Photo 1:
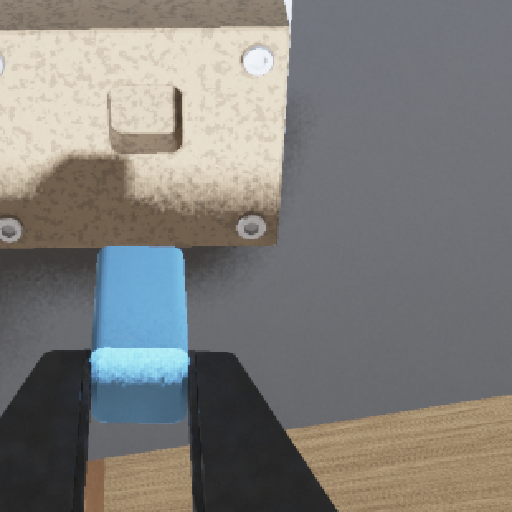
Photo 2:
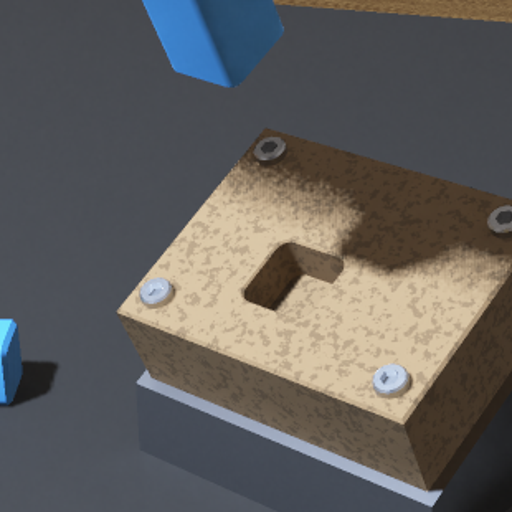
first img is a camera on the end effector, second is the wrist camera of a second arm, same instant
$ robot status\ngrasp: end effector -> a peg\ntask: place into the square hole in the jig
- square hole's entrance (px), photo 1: (145, 121)
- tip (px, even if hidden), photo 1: (140, 279)
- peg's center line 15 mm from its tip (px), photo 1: (139, 337)
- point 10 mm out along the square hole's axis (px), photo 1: (144, 146)
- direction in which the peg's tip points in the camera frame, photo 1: [-0.01, -0.59, 0.81]
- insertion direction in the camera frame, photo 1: [0.00, -0.61, 0.79]
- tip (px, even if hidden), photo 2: (230, 53)
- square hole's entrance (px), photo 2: (293, 278)
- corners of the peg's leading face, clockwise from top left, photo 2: (223, 19), (282, 35), (236, 88), (178, 71)
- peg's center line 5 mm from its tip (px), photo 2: (219, 26)
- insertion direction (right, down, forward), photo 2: [0.29, 0.55, 0.78]
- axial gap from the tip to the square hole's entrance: 44.7 mm
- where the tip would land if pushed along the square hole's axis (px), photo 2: (308, 258)
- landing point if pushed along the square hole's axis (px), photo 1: (145, 143)

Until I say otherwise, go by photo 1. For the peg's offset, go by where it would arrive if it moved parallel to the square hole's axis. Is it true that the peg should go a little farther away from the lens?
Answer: No

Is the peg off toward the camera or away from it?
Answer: away

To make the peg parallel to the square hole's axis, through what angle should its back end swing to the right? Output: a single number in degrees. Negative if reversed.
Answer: -1
